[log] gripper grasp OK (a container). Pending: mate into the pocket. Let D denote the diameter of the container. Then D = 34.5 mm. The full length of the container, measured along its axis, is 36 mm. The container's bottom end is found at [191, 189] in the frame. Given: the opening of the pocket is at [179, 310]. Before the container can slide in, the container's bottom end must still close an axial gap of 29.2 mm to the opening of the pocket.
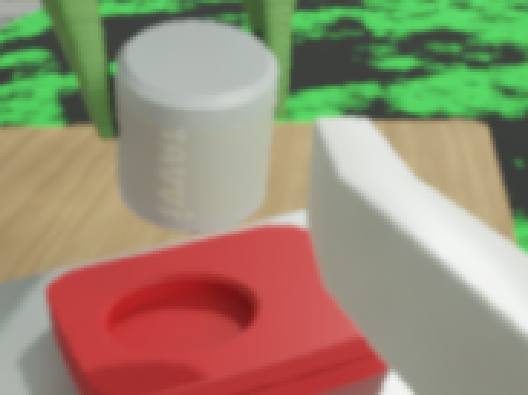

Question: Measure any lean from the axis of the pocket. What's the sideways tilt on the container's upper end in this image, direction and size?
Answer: Right, 6.1°

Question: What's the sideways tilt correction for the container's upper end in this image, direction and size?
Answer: Left, 6.1°

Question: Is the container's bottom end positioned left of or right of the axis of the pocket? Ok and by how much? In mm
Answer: 5.6 mm right

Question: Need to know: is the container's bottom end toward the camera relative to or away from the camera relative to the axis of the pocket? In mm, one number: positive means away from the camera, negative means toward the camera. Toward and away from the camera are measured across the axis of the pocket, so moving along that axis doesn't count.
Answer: +4.8

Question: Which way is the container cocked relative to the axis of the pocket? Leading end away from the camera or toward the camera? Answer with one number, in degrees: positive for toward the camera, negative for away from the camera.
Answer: -17.0

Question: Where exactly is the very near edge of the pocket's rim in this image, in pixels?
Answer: [182, 349]

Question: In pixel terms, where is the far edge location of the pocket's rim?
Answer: [176, 275]

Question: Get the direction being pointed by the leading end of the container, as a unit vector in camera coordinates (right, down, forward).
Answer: [-0.02, 0.79, 0.61]

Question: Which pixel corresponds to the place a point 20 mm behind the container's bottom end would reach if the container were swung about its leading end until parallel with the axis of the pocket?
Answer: [183, 108]

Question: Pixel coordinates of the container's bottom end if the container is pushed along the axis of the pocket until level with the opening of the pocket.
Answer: [201, 298]
